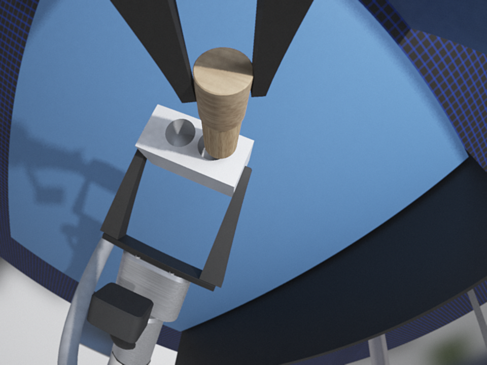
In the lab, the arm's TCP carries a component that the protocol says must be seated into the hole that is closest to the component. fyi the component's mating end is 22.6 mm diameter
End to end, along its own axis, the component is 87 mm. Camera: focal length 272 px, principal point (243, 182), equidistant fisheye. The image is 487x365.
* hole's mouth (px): (213, 145)
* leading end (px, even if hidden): (220, 144)
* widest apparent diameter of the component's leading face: 27 px
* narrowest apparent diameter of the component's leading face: 25 px
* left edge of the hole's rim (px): (197, 147)
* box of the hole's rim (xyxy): [197, 130, 229, 160]
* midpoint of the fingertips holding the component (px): (223, 94)
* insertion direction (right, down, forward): [-0.05, 0.21, 0.98]
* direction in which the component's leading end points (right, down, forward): [-0.09, 0.21, 0.97]
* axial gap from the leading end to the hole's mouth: 10.5 mm
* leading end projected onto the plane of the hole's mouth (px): (221, 149)
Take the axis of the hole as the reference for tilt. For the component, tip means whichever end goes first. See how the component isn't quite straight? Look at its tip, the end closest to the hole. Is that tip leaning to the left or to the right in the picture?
Left
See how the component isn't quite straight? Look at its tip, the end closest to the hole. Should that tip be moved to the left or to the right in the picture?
Right
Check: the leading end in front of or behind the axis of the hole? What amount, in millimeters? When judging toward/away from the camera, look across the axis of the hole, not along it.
3.6 mm in front
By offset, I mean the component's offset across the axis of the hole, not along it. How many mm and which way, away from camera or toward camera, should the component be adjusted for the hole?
3.6 mm away from the camera.
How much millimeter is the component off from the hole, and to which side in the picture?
5.4 mm to the right
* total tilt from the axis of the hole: 2.0°
